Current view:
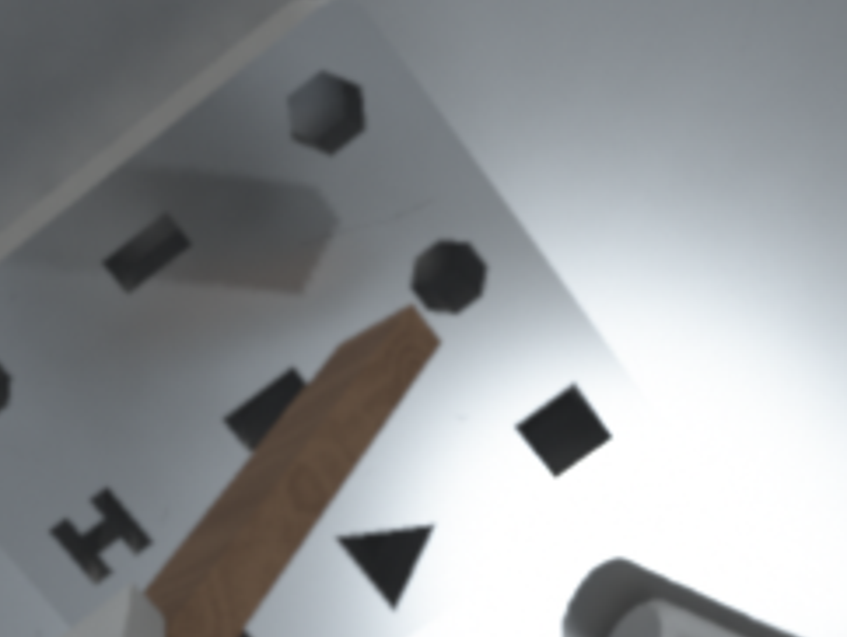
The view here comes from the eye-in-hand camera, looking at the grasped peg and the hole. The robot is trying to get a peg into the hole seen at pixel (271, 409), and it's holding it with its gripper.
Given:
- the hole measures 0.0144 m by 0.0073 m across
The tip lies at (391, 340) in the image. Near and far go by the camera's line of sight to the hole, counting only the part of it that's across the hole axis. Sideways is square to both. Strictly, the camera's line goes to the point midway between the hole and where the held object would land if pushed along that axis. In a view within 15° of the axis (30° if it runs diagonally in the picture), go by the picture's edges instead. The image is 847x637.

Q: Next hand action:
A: Tilt the peg's tail end 34° to the right and 4° nearer to the camera, pivoting on its tip. Move the peg 21 mm to the left and 8 mm further from the camera. Then guide it straight in.
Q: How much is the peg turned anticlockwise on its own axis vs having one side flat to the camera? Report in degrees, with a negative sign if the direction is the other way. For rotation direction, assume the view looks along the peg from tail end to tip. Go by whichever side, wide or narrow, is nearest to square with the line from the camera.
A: -21
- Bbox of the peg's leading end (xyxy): [346, 305, 438, 374]
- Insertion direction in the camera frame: [0.00, -0.26, 0.97]
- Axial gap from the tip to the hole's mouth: 23 mm
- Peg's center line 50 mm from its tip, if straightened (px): (461, 441)
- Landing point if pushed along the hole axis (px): (369, 308)
